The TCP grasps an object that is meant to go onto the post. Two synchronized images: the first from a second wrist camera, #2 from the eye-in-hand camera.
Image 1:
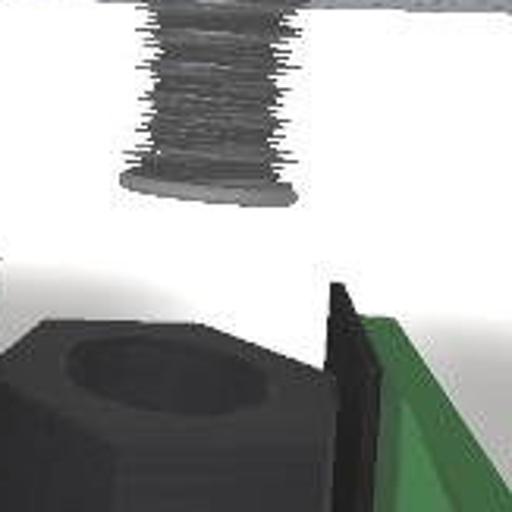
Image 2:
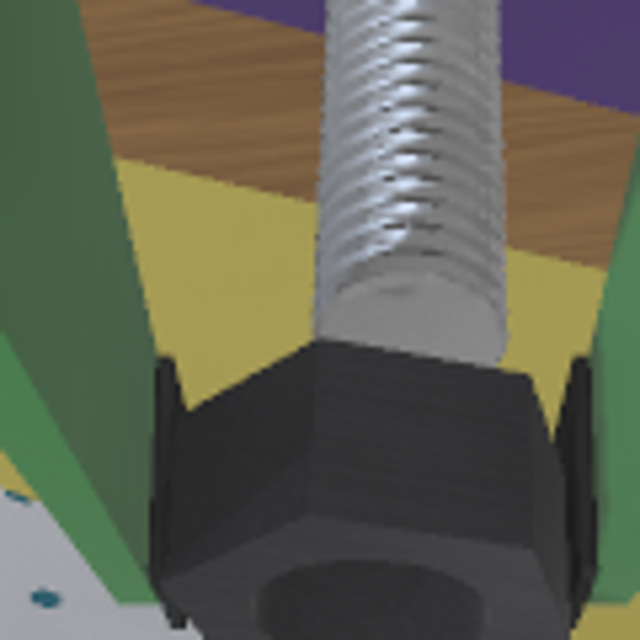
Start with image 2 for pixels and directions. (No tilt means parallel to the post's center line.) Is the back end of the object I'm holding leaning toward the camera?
No.

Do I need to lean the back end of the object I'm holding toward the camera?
Yes.

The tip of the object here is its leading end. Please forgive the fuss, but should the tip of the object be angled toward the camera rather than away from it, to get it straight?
No

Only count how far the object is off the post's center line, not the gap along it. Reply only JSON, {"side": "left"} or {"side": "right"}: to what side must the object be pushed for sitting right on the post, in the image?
{"side": "right"}

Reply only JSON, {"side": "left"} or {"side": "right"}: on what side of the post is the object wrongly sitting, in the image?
{"side": "left"}

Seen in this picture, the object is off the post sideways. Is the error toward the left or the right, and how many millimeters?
Toward the left, 2.4 mm

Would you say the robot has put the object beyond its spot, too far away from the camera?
No

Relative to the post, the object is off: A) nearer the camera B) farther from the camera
A
